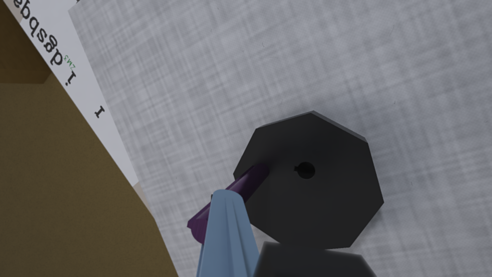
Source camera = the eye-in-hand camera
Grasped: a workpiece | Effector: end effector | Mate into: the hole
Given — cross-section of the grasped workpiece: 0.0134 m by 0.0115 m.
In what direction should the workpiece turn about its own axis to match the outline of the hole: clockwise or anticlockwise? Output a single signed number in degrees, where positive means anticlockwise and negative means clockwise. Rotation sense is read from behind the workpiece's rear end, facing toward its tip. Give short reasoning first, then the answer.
Across its tip, its midline runs from x=253, y=167 to x=270, y=174
Matched to the hole, that would run from x=253, y=169 to x=270, y=172
So it's rolled about 11° clockwise
Final answer: 11

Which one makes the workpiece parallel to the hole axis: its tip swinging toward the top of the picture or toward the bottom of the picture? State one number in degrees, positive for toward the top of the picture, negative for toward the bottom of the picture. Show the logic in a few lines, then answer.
Tip at x=261, y=170
50 mm back along its center line: x=235, y=198
If it were straight, that would be at x=236, y=198
The difference has a component of 0.2 px toward the top of the picture
At about 1.75 px/mm, that's 0.2 / 1.75 = 0.1 mm
Its rear end leans asin(0.1 / 50) = 0° that way
Final answer: 0

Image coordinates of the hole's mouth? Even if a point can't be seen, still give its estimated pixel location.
x=305, y=170

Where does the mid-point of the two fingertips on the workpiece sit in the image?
x=222, y=208

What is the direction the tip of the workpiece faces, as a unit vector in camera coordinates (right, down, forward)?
[0.34, -0.18, 0.92]

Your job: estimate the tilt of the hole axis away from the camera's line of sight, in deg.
18°

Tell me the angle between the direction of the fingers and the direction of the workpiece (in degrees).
27°

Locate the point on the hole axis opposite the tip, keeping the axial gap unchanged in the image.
x=305, y=171
